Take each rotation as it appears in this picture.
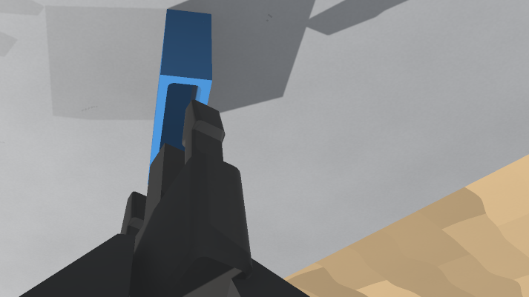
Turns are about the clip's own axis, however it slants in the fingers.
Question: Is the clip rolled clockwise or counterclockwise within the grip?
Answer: clockwise

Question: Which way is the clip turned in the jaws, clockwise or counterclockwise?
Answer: clockwise
